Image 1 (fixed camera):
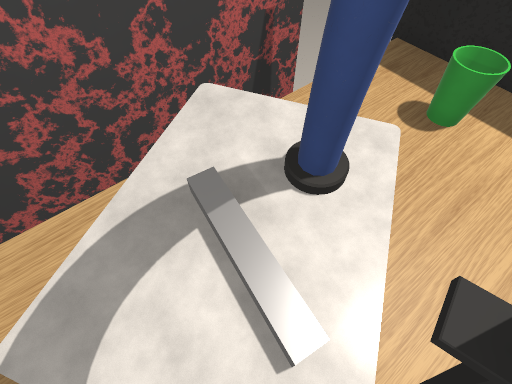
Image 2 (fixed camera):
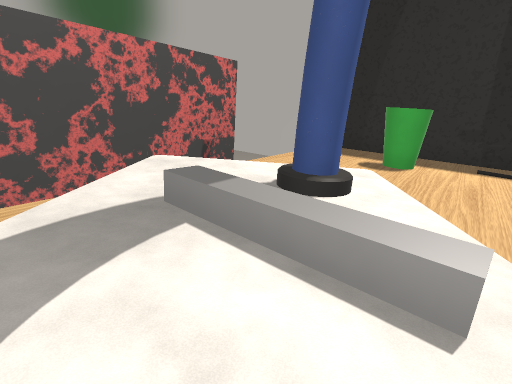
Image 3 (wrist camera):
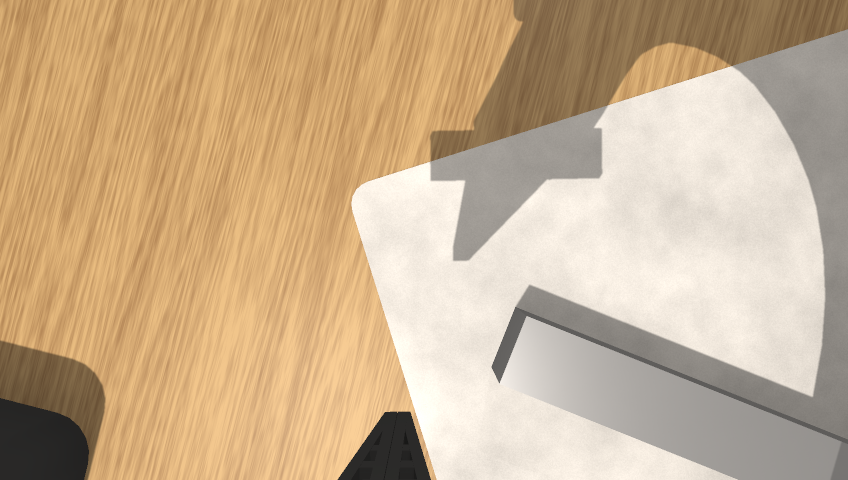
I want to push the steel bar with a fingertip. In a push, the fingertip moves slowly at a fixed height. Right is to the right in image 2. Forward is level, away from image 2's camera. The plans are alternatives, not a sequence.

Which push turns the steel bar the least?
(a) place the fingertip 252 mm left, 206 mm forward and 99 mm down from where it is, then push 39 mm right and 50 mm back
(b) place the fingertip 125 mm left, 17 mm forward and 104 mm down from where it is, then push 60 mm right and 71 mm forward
(a)
